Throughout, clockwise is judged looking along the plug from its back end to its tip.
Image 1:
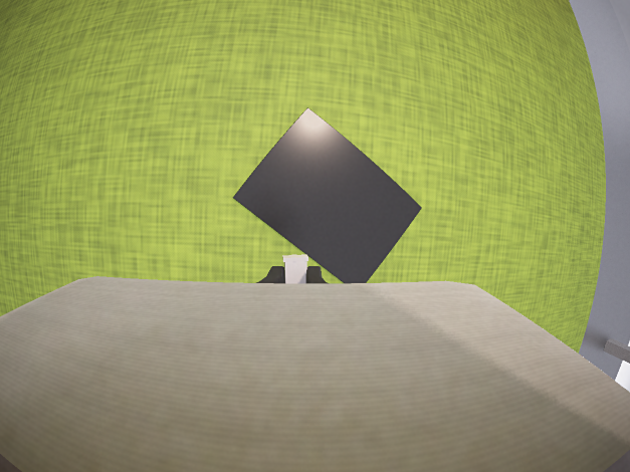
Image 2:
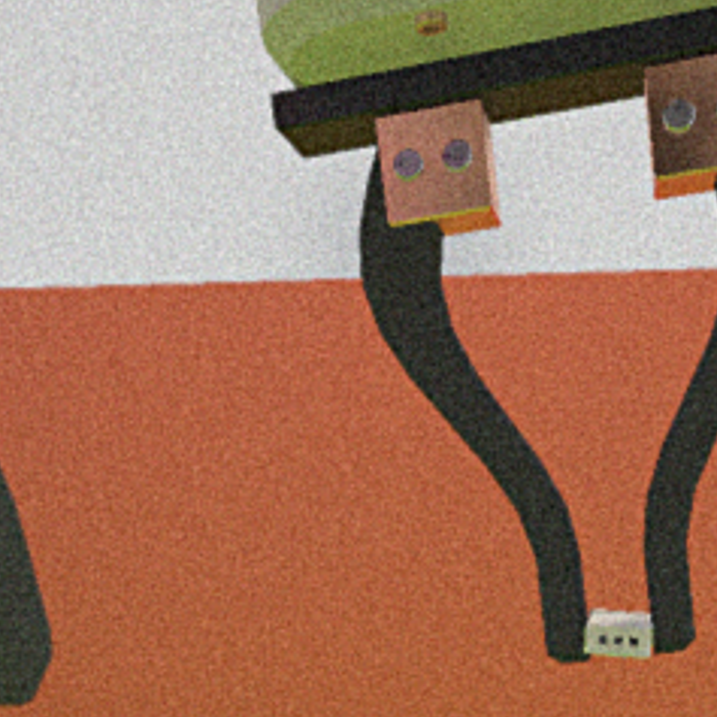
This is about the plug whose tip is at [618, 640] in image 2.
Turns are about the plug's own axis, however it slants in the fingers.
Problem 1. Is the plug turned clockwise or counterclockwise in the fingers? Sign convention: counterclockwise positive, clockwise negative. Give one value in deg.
+10.7
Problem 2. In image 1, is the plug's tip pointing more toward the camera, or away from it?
Away
